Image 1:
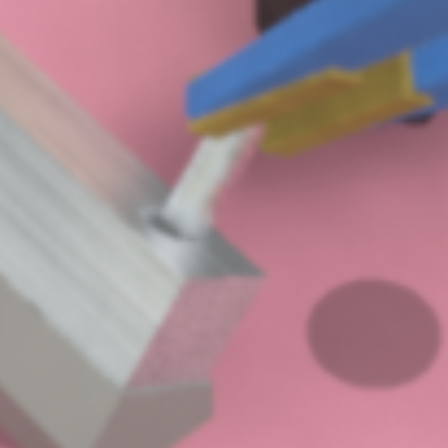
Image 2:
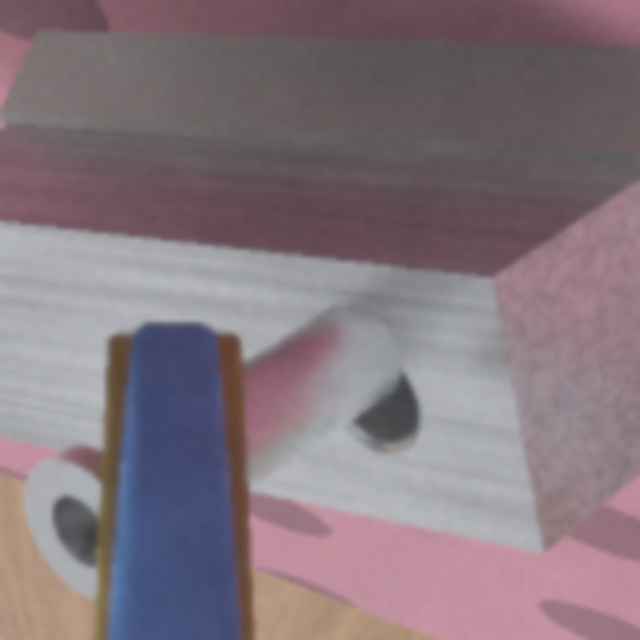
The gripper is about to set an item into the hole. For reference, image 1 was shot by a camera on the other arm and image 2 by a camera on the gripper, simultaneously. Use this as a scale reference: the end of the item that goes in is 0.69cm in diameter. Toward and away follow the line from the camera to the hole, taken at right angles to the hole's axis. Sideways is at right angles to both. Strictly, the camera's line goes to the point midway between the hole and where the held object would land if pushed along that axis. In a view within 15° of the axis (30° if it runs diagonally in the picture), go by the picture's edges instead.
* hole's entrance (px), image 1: (168, 224)
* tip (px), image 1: (184, 223)
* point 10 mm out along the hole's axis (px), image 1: (202, 164)
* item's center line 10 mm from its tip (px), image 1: (218, 163)
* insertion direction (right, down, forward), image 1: [-0.48, 0.77, 0.42]
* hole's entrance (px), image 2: (370, 398)
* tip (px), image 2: (358, 351)
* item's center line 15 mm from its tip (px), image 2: (207, 449)
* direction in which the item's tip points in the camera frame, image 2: [0.67, -0.37, 0.64]
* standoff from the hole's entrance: 0.2 mm
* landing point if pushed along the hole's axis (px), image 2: (360, 350)
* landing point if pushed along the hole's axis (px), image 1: (183, 224)

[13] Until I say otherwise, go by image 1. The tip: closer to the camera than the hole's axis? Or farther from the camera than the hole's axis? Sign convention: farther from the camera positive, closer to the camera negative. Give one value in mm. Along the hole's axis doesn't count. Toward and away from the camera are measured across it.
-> +3.0

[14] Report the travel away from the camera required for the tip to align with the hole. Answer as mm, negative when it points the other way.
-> -3.0

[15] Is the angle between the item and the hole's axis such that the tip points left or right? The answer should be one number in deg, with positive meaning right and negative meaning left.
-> 0
